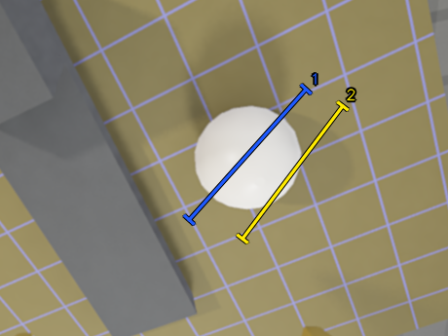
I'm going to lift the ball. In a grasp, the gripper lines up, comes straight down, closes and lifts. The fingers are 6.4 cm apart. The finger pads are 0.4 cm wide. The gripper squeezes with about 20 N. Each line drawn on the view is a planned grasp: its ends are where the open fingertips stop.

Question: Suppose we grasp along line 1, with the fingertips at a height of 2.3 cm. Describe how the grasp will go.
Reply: It's held firmly, and lifts cleanly.
